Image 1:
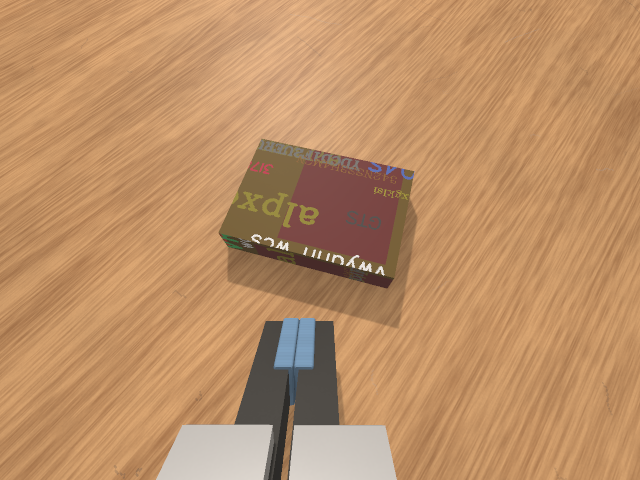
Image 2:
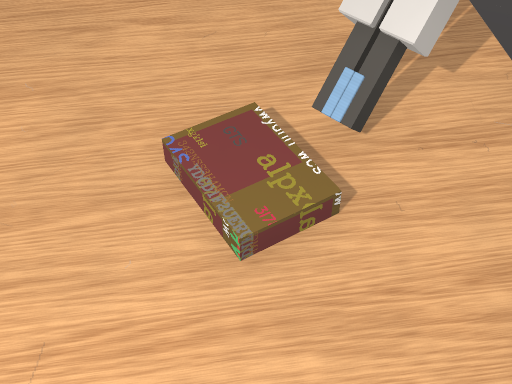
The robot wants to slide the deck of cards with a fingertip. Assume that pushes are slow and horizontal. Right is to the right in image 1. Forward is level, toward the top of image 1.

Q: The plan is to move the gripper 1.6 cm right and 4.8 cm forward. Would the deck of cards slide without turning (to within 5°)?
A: No.
